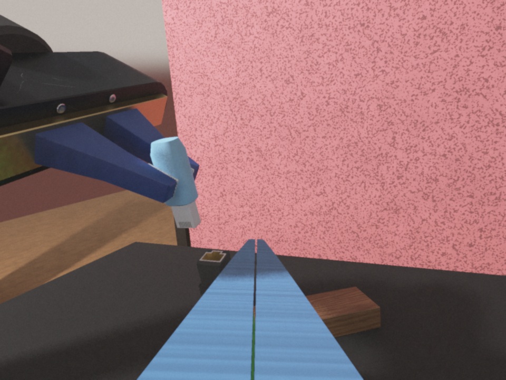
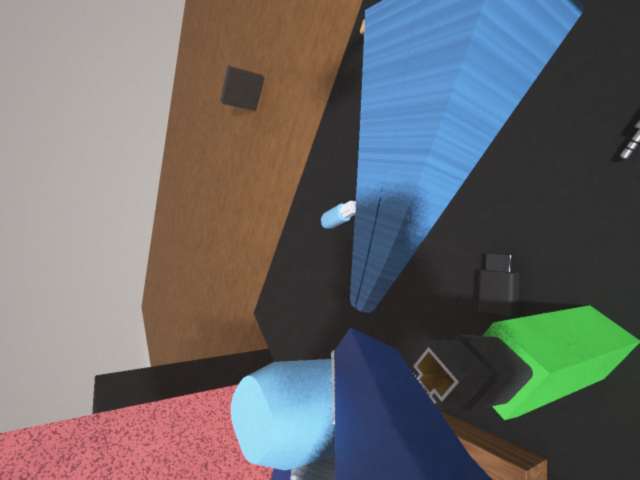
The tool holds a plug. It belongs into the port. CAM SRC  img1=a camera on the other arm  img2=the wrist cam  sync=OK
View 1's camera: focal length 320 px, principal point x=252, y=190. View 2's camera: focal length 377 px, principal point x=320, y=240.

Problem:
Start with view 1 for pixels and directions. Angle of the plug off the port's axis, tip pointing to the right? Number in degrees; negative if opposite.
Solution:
2
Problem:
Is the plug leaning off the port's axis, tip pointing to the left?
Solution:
No
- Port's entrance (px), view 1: x=212, y=257
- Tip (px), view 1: x=189, y=225
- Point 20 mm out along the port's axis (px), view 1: x=205, y=226
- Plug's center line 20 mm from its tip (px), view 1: x=179, y=192
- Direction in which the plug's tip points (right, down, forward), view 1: [0.18, 0.92, 0.35]
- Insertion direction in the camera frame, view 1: [0.15, 0.92, 0.36]
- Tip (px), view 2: x=413, y=391
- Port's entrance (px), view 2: x=435, y=373
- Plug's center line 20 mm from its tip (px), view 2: x=361, y=399
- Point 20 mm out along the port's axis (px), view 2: x=394, y=376
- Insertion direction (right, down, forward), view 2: [0.75, 0.19, 0.63]
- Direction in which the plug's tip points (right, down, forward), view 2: [0.74, 0.17, 0.65]
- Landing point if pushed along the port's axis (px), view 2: x=460, y=386
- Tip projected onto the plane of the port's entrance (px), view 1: x=198, y=259
